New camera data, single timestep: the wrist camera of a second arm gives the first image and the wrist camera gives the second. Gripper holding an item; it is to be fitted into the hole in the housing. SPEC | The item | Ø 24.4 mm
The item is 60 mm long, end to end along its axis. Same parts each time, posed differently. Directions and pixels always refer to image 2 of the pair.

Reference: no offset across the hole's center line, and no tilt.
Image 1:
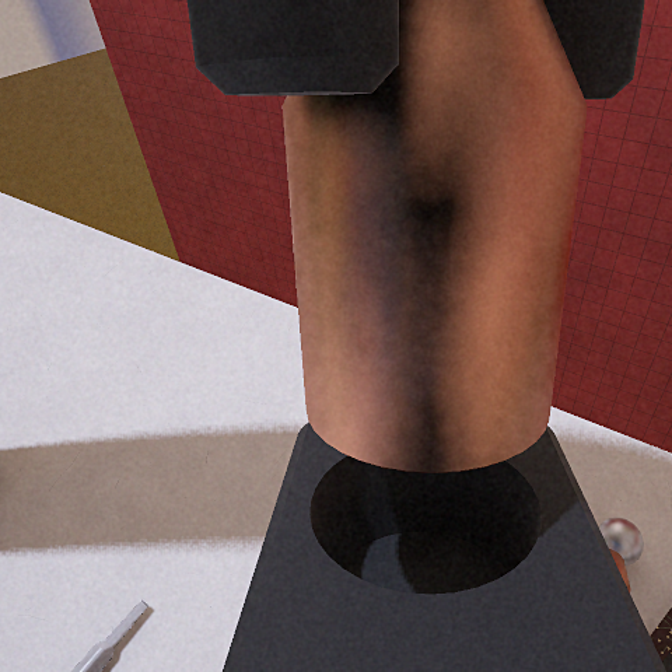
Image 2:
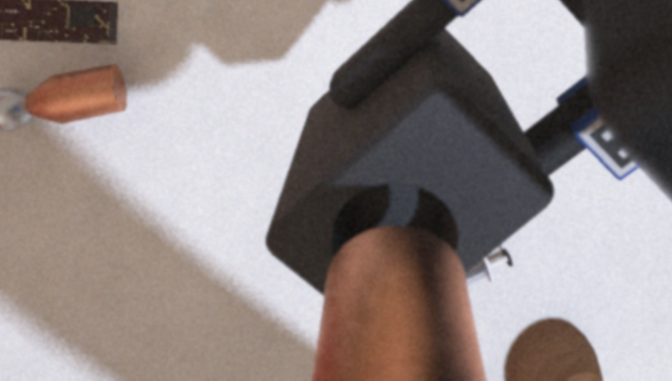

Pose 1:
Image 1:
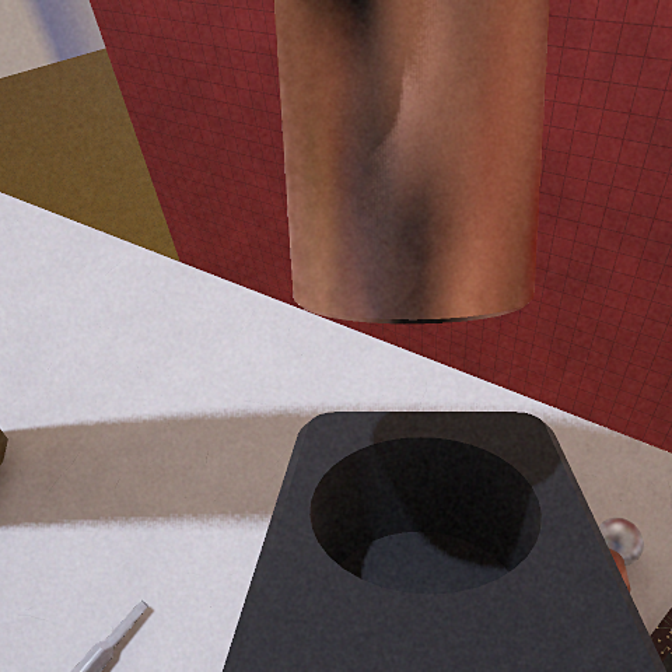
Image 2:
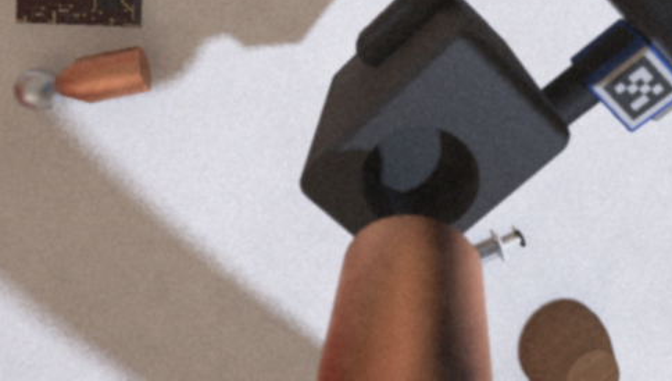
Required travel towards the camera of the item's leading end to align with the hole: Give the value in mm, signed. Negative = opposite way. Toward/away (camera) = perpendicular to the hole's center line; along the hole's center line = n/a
4
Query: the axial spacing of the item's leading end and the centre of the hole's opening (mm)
22 mm

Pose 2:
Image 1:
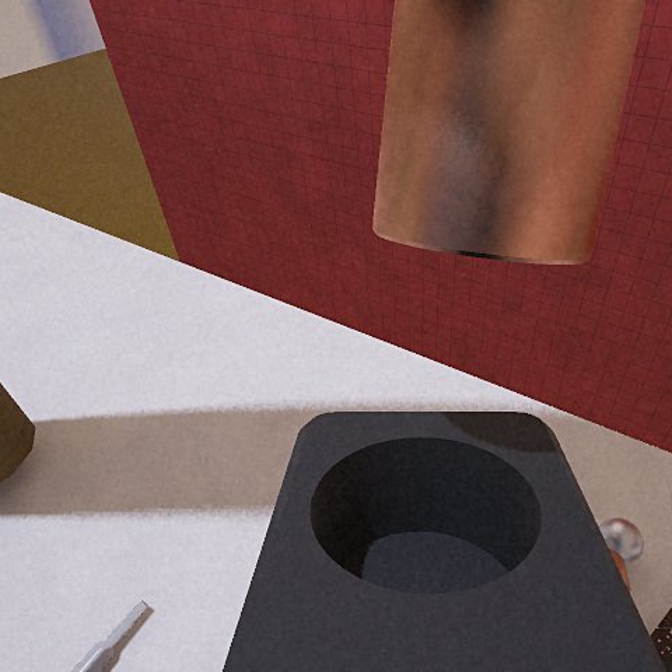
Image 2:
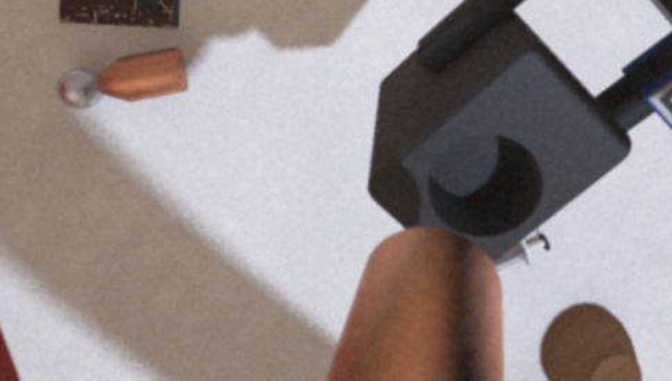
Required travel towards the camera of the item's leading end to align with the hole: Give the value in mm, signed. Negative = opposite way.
2
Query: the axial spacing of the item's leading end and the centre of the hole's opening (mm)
26 mm

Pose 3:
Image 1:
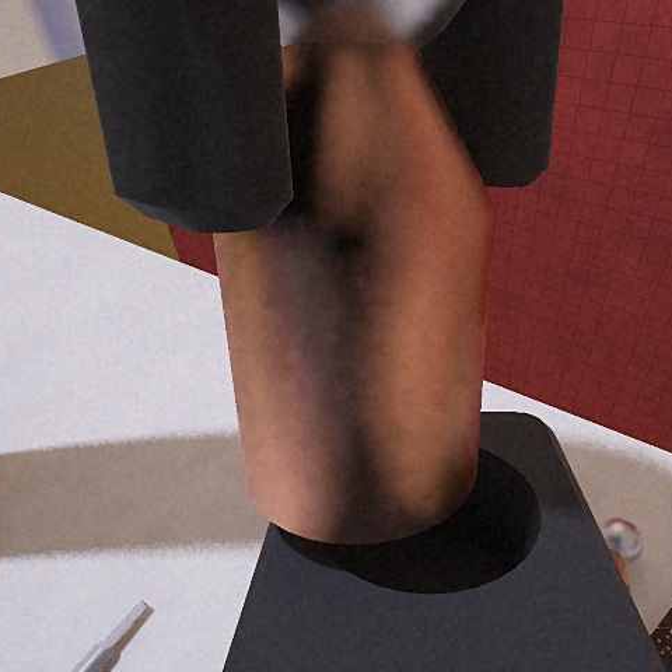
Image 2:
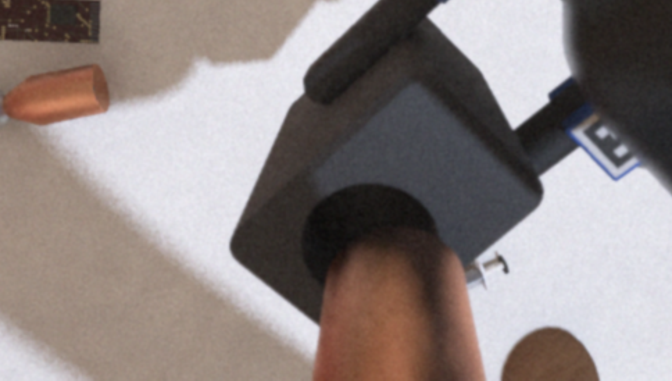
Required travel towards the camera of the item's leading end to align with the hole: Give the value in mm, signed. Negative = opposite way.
5
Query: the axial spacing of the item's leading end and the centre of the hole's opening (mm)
5 mm
